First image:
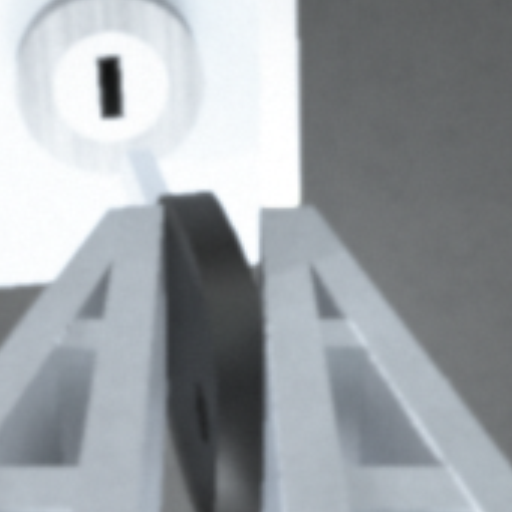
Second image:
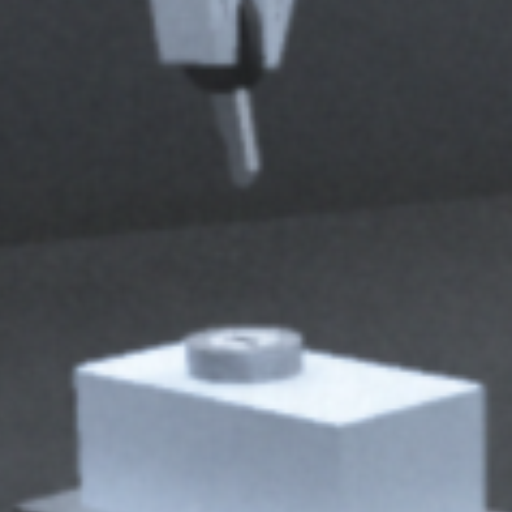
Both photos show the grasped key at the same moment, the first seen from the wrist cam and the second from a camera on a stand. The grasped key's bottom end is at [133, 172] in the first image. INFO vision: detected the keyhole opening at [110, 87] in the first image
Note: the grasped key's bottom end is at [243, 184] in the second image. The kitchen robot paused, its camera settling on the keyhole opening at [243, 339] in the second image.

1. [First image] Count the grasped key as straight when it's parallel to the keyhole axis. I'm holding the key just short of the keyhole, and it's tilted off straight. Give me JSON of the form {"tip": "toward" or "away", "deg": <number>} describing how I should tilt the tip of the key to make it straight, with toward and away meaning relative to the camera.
{"tip": "away", "deg": 4}
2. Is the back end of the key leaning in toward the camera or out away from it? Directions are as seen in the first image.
away
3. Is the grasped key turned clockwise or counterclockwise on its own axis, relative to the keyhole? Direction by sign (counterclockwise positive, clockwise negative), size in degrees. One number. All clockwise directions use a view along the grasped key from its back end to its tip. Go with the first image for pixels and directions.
-2
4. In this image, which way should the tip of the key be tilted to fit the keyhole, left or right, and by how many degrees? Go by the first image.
Right, 6 degrees
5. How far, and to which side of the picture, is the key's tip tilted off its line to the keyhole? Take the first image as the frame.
6° to the left
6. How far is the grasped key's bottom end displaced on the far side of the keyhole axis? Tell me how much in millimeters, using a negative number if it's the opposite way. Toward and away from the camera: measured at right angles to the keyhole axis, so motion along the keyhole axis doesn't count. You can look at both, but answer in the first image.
-2
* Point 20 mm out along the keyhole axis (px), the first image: [117, 150]
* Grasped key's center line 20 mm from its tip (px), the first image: [177, 284]
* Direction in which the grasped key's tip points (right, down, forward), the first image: [-0.23, -0.40, 0.88]
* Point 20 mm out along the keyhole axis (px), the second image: [240, 240]
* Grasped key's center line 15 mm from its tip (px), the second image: [230, 109]
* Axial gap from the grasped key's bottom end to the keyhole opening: 32 mm
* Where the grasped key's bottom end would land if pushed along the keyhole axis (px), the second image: [248, 342]
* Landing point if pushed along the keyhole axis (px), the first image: [118, 67]
